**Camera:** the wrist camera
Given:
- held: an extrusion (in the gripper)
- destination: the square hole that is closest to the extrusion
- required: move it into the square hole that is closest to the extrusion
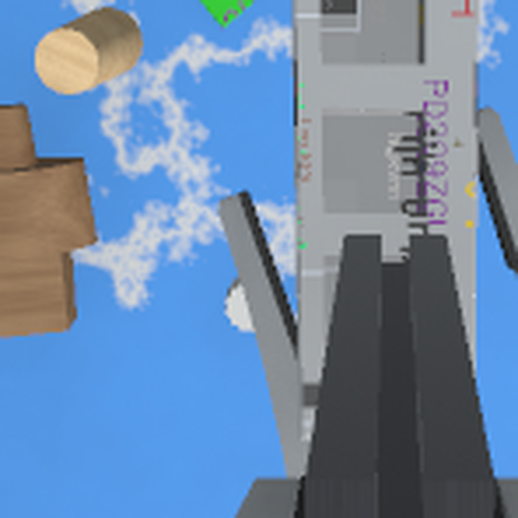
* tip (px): [395, 285]
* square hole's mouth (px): [374, 306]
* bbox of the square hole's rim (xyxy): [323, 255, 425, 357]
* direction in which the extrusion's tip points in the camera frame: [-0.01, -0.36, 0.93]
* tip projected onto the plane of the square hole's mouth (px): [392, 282]

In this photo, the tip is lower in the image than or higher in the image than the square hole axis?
higher

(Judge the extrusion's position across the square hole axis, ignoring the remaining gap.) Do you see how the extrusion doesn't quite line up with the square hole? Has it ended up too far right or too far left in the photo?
It's ended up too far right.

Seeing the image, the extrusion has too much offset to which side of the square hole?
The right

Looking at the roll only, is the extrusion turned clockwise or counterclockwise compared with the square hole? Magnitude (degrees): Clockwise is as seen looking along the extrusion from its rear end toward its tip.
0 degrees

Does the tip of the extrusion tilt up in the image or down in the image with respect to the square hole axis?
up

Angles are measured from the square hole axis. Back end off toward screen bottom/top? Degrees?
Toward screen bottom, 11°
